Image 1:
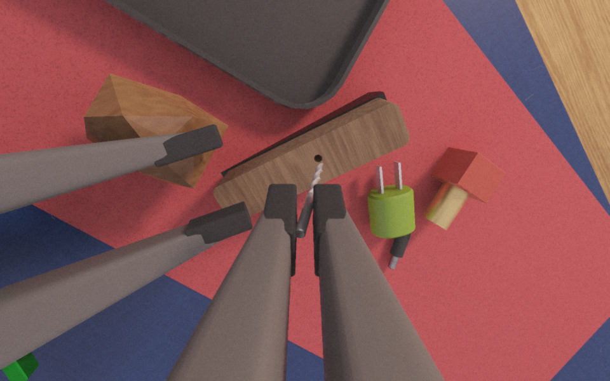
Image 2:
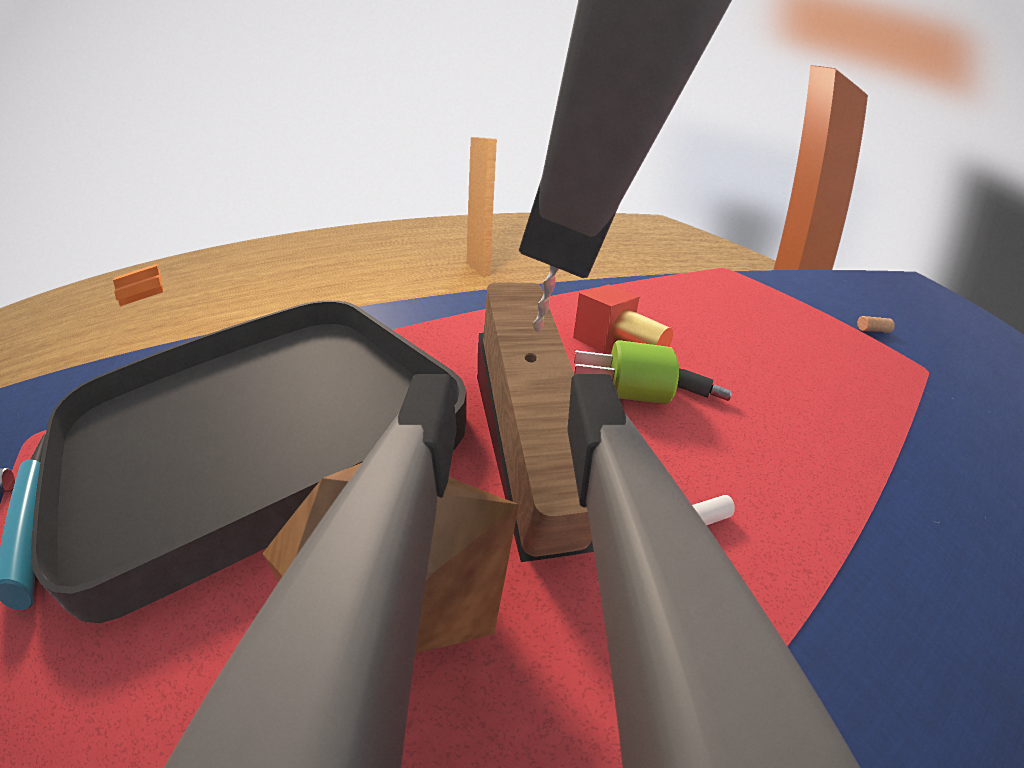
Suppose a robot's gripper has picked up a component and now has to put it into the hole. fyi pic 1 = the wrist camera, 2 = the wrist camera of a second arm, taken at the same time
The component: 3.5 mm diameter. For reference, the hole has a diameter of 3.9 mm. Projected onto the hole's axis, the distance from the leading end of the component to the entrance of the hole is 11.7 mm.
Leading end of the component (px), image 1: x=320, y=165
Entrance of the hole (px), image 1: x=318, y=158
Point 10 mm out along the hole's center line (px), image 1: x=318, y=164
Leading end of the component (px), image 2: x=536, y=329
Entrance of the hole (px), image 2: x=530, y=357
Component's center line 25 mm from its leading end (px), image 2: x=552, y=269
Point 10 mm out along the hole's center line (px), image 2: x=535, y=334
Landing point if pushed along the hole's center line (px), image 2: x=531, y=356
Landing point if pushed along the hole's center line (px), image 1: x=319, y=158
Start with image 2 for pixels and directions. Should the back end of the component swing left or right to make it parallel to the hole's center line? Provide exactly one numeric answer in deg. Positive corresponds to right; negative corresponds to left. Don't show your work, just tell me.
-3
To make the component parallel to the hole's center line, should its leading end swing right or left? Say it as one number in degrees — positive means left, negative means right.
-3
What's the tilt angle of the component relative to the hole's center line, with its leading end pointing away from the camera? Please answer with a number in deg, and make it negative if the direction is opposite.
+10
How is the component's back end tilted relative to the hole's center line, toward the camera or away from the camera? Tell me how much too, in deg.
Toward, 10°
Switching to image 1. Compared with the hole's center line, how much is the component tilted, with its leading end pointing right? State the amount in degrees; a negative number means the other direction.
+10
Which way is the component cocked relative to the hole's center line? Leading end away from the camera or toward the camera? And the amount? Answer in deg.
Toward, 3°
